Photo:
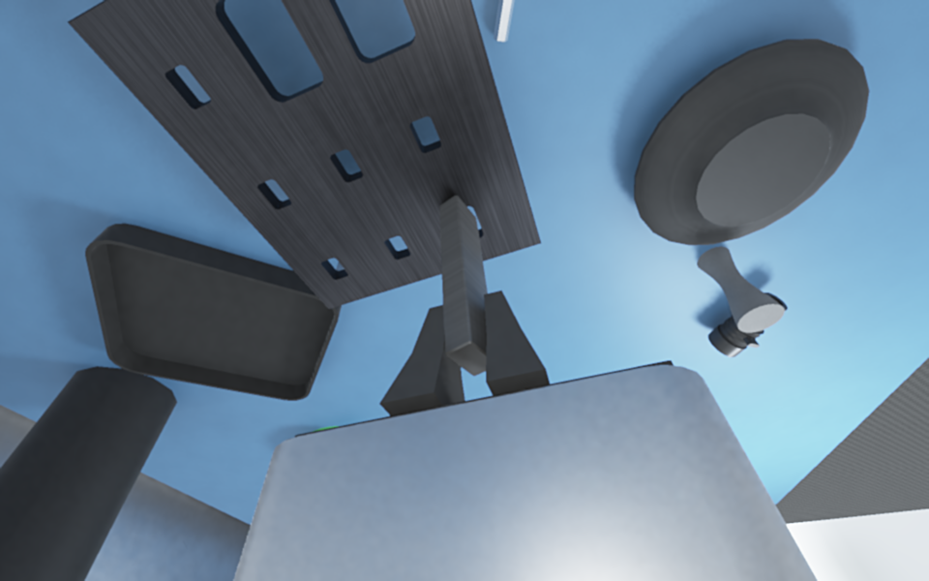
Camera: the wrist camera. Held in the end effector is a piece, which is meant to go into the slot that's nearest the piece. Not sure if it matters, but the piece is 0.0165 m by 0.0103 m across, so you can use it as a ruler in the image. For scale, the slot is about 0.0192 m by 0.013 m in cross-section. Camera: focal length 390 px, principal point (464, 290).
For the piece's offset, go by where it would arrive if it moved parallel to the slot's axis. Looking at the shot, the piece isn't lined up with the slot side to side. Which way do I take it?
Right

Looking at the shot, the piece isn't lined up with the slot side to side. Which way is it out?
Left

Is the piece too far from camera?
No

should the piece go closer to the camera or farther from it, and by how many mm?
farther from the camera, 8.0 mm

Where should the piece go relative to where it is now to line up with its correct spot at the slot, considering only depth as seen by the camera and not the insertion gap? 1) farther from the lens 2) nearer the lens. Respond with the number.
1

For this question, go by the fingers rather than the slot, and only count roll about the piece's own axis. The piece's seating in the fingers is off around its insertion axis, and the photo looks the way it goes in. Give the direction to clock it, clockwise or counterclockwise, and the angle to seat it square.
clockwise, 19°

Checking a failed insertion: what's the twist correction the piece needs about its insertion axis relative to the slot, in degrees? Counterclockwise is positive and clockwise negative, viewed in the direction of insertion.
-15°

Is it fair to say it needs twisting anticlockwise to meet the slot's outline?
No
